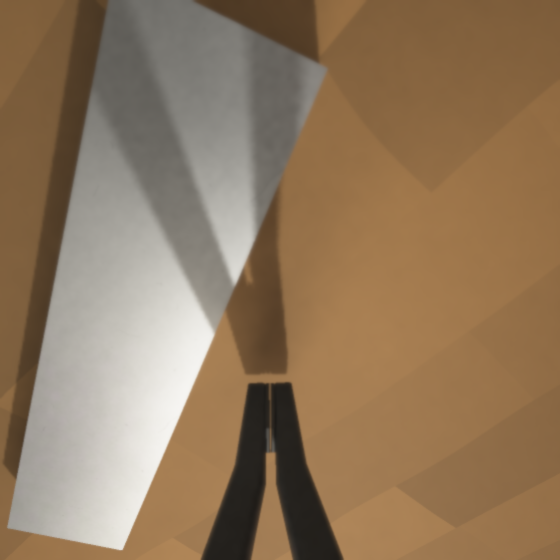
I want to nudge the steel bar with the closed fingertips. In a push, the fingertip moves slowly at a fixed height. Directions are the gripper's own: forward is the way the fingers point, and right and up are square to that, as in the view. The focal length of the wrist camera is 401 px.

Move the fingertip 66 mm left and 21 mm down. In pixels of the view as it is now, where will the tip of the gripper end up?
(60, 447)

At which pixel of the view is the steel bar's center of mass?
(127, 351)

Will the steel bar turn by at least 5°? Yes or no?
Yes

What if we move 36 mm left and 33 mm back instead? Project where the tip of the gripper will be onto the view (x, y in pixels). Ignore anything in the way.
(107, 506)
